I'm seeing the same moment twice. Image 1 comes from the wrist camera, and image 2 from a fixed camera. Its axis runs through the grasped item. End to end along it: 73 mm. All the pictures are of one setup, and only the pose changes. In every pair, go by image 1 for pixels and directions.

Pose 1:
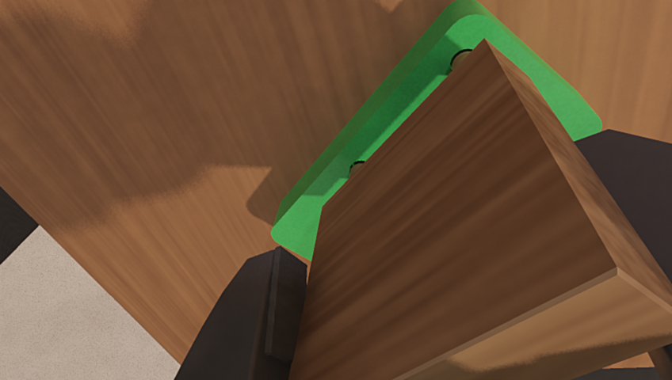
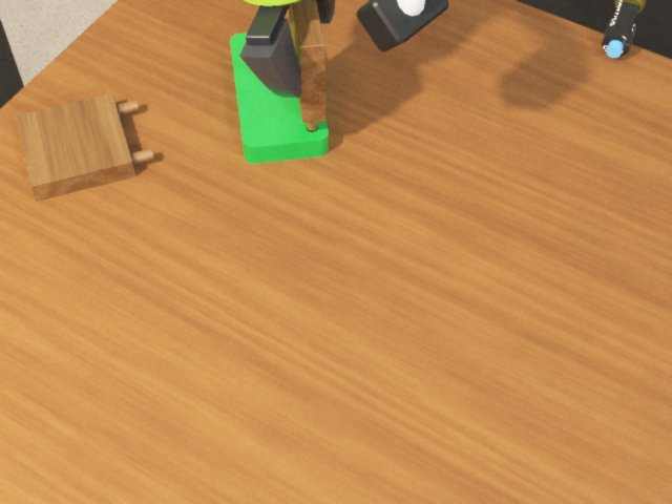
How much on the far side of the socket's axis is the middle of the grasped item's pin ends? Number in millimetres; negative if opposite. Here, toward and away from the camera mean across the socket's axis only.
-0.1

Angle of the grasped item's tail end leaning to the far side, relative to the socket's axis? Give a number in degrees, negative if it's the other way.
0

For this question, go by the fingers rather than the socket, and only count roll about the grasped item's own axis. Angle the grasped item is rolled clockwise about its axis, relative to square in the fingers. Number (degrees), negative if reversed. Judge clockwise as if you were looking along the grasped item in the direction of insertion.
-24

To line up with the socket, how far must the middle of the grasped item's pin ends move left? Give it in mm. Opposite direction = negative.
0.1

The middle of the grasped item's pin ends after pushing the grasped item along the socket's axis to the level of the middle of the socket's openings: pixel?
(408, 122)

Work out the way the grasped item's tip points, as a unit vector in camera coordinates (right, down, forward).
[0.10, -0.63, 0.77]

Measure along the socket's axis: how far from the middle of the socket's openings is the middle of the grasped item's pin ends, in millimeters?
0.4 mm

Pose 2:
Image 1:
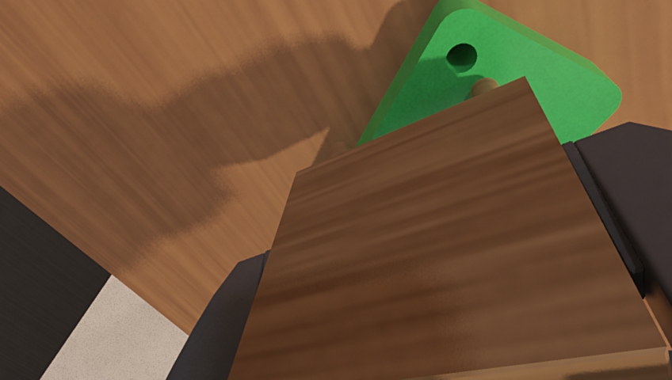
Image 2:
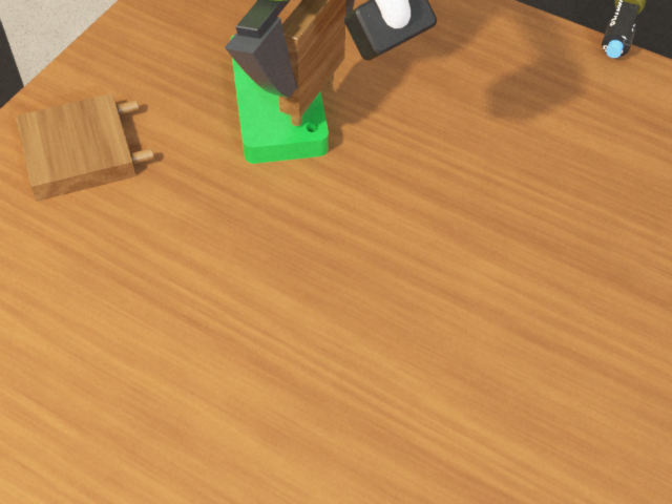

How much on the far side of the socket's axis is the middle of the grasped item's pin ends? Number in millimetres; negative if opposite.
-2.0

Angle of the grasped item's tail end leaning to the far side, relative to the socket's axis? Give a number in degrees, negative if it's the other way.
2

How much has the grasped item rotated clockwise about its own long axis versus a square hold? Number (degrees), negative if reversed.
0

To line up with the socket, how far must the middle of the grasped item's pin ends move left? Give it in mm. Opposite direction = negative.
-2.5

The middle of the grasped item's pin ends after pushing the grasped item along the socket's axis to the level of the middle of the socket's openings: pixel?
(406, 120)

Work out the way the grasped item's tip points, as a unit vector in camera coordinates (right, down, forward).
[0.13, -0.65, 0.75]

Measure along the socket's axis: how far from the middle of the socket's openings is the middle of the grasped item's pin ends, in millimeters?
1.0 mm

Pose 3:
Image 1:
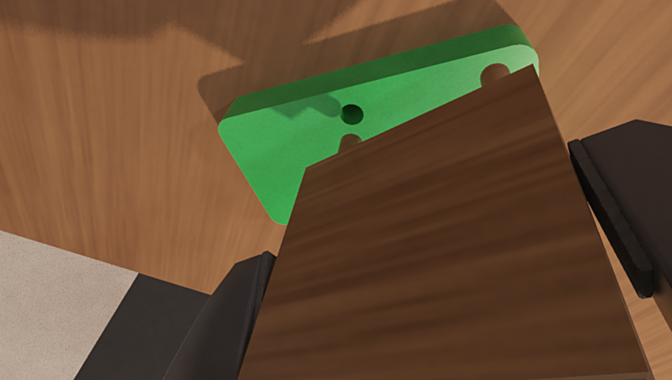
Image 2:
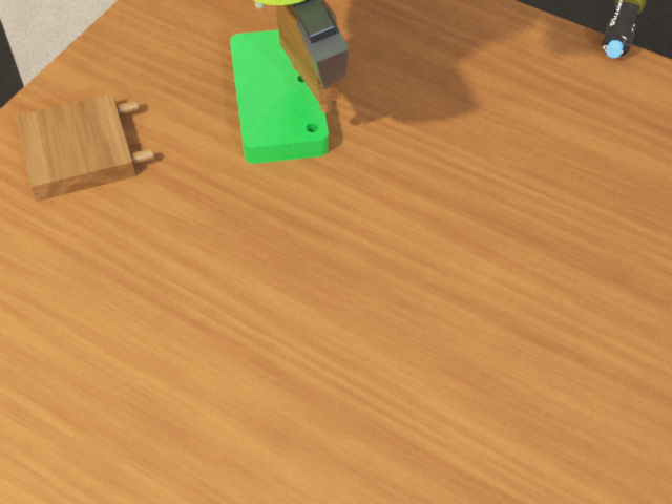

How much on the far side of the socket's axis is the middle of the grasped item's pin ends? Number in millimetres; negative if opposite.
-2.5

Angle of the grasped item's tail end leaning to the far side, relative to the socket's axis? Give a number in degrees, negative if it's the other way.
3

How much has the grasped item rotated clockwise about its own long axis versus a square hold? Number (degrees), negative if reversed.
-4

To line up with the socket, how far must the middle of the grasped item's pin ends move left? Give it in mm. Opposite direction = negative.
-1.2

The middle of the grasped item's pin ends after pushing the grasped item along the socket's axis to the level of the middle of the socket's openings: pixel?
(415, 91)

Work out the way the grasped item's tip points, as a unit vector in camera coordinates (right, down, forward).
[0.16, -0.71, 0.69]

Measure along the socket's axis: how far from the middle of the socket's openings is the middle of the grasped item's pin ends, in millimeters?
11.0 mm

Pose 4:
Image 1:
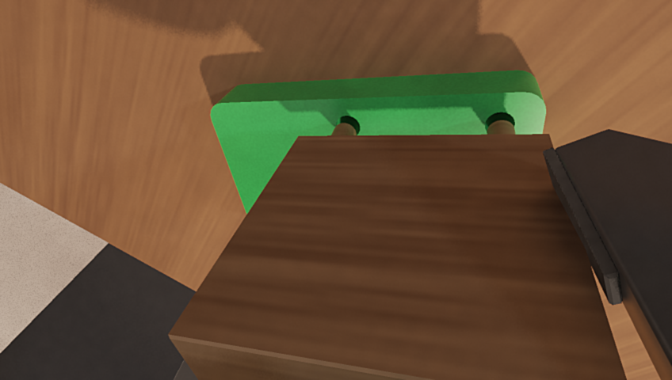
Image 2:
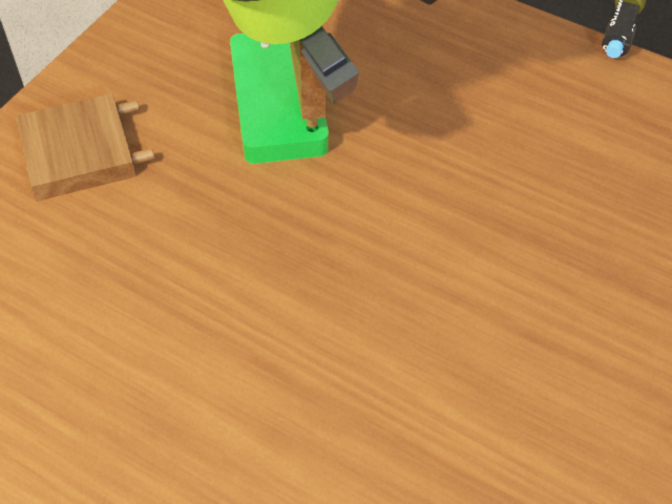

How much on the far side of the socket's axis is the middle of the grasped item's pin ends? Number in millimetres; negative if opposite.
0.0

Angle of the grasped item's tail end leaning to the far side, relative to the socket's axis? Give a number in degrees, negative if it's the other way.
0

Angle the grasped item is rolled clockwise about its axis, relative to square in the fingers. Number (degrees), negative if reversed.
22

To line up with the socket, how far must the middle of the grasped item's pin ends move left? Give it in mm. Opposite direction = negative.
0.0

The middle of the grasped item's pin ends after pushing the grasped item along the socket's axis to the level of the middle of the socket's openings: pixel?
(419, 126)

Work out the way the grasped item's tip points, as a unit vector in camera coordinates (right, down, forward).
[0.25, -0.60, 0.76]

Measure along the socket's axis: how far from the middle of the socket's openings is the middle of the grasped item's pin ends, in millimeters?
3.2 mm

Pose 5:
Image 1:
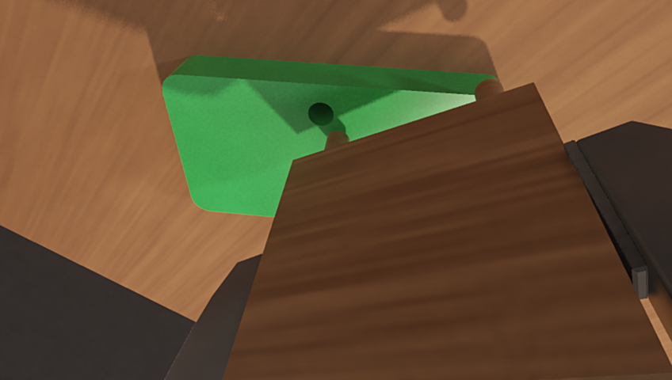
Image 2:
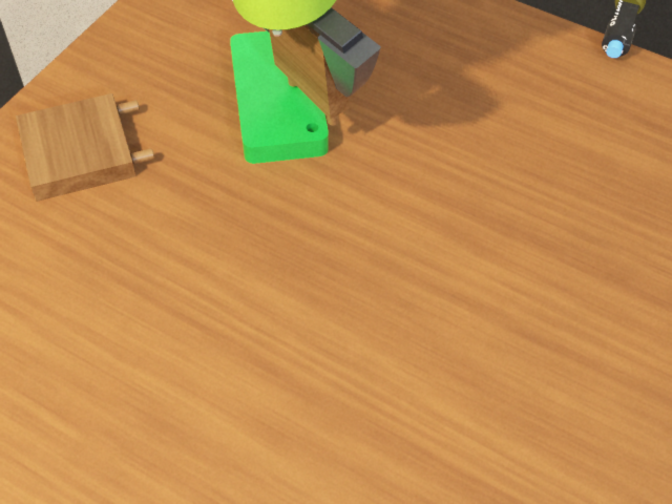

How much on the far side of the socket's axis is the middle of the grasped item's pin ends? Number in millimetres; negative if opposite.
-2.4

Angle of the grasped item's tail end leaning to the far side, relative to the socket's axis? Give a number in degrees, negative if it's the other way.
4

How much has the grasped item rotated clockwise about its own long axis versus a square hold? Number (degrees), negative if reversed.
5

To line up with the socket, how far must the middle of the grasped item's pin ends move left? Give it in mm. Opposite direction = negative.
3.5

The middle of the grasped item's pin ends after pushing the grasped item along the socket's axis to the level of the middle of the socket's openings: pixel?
(407, 111)

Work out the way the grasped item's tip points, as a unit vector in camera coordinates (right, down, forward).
[0.12, -0.69, 0.72]

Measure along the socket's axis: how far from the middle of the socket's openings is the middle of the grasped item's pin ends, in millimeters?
2.9 mm
